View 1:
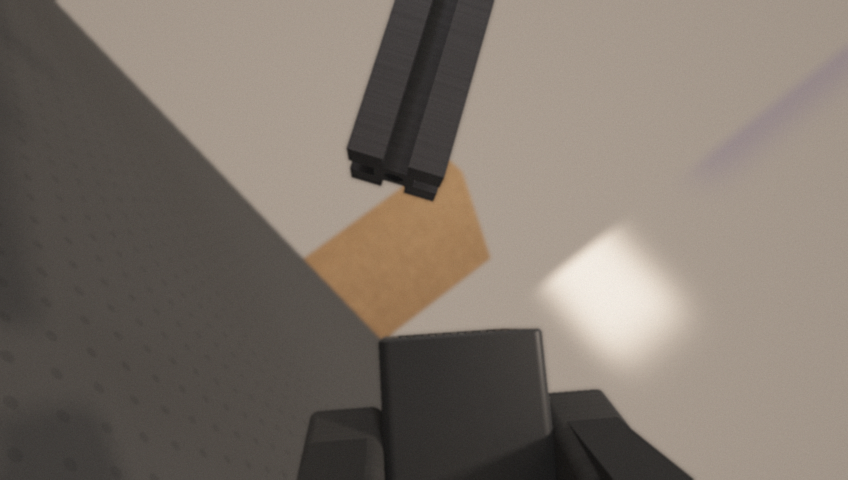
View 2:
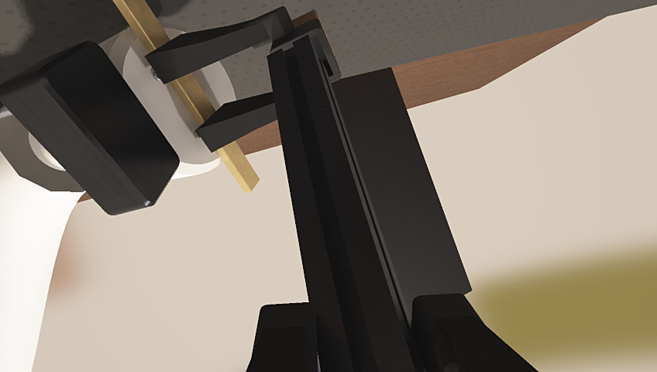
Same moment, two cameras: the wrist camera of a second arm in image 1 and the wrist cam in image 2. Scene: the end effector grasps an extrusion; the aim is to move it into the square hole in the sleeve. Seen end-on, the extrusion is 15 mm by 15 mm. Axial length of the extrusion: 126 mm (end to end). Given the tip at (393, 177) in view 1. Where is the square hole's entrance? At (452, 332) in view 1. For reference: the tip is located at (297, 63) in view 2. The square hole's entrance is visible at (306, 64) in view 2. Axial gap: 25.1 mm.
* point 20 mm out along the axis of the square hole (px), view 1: (442, 206)
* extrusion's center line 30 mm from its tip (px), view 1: (442, 16)
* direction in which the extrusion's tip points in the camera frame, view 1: [-0.27, 0.95, -0.18]
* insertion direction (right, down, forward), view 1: [0.07, 0.98, -0.17]
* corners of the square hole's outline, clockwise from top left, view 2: (278, 54), (316, 35), (333, 74), (296, 91)
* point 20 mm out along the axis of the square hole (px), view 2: (307, 79)
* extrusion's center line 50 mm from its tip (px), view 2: (326, 172)
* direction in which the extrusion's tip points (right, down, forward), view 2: [-0.19, -0.75, 0.63]
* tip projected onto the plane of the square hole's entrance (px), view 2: (297, 46)
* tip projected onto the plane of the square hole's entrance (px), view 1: (403, 336)

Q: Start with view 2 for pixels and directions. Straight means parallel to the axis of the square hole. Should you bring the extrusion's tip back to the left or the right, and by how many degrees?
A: The right, 8°

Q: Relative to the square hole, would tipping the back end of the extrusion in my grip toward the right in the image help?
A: No

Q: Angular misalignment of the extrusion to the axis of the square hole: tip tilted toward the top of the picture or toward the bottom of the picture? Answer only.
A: up

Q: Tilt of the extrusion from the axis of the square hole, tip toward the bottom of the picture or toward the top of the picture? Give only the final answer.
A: up

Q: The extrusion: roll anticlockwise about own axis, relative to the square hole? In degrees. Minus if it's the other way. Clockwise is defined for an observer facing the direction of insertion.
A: 2

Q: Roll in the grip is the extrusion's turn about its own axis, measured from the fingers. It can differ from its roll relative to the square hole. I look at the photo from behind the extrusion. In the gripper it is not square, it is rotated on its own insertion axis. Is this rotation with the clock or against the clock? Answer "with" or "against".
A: against

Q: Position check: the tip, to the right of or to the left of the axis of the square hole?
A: left

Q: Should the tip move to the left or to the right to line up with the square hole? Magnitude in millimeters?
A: right, 3.2 mm

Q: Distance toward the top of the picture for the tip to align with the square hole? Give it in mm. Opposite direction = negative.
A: -6.9

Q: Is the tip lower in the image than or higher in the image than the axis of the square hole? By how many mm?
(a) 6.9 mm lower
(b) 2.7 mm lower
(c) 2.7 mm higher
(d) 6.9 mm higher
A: d
